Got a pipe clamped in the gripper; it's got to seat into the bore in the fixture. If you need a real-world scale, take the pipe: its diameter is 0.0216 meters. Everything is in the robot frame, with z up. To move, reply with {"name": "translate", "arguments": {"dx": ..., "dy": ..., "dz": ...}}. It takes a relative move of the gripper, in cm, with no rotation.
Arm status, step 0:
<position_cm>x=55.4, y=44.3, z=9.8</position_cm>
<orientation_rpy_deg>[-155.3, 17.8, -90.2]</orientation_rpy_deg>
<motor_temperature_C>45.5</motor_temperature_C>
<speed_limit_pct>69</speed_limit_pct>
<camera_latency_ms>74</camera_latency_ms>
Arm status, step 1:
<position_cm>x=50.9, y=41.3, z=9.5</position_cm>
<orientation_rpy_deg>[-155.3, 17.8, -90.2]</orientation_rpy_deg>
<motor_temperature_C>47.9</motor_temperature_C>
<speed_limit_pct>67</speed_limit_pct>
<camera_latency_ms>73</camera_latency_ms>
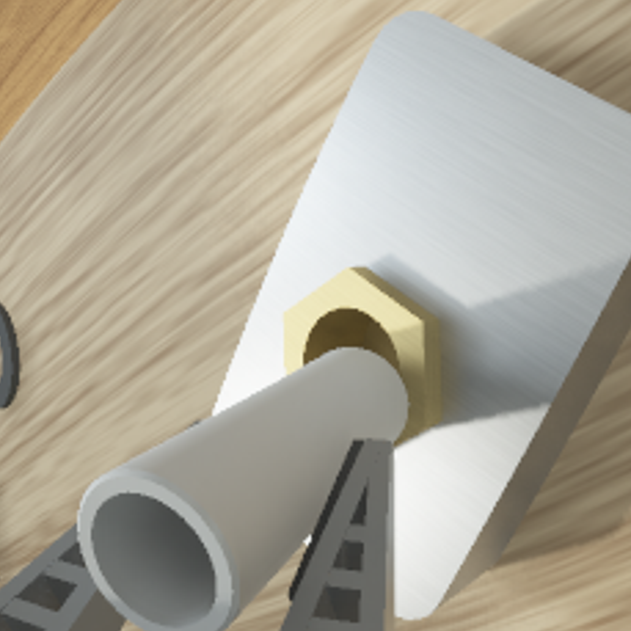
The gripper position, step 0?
x=55.4, y=44.3, z=9.8
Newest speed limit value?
67%
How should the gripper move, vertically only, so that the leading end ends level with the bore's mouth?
{"name": "translate", "arguments": {"dx": 0.0, "dy": 0.0, "dz": -0.4}}
